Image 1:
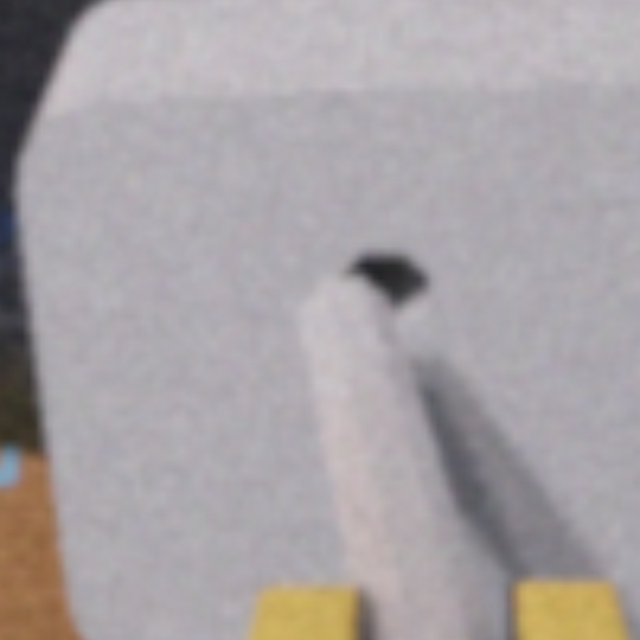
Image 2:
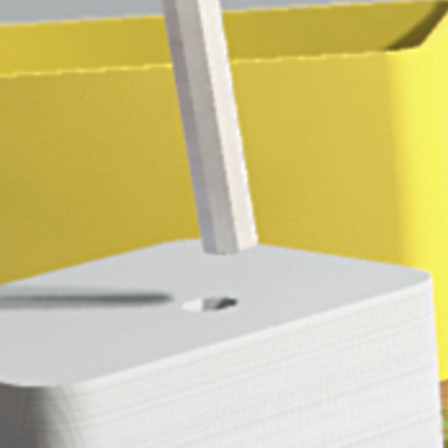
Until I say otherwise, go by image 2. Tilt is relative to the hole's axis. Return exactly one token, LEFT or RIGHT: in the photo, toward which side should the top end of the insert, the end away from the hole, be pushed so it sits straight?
RIGHT

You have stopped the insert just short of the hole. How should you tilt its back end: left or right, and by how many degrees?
Right, 4°

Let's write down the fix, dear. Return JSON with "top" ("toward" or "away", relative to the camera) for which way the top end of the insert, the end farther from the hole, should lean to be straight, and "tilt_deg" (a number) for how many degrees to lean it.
{"top": "away", "tilt_deg": 4}

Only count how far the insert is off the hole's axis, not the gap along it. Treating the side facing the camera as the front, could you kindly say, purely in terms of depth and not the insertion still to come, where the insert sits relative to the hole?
Behind it

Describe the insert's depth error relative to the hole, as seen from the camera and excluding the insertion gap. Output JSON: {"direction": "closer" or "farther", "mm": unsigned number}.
{"direction": "farther", "mm": 1}

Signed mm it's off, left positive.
-5 mm

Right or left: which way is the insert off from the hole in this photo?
It's off to the right.
